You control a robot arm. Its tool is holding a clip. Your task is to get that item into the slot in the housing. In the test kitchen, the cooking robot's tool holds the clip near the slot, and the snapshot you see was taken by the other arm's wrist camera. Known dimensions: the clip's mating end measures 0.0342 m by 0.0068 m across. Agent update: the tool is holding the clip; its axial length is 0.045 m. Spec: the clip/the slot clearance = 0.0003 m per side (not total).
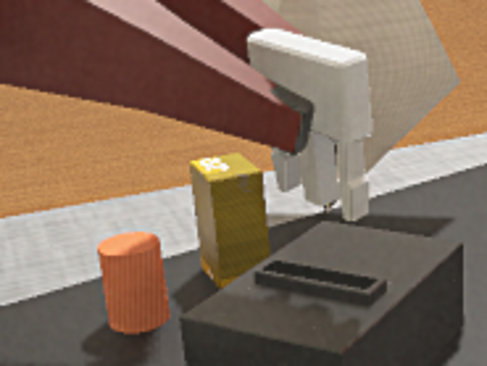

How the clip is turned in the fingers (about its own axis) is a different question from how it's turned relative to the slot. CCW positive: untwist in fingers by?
+18°

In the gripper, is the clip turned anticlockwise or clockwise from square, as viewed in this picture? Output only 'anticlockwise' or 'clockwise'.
clockwise

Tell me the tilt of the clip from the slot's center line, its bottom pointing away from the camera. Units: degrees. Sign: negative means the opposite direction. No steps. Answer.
7

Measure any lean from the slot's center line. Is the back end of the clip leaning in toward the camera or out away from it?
toward

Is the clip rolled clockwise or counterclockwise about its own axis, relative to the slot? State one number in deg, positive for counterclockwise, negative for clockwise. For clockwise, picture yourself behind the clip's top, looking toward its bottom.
-18

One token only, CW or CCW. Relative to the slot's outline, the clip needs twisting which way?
CCW

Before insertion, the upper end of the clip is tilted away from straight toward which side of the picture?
Left

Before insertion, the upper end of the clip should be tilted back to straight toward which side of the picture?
Right
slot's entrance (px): (318, 274)
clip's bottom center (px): (322, 200)
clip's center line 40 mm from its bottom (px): (306, 63)
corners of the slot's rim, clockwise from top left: (260, 270), (274, 260), (379, 279), (366, 290)
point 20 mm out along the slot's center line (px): (313, 208)
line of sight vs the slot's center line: 65°
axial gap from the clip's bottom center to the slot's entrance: 21.4 mm
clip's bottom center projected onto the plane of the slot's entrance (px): (327, 271)
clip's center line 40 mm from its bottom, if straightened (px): (312, 57)
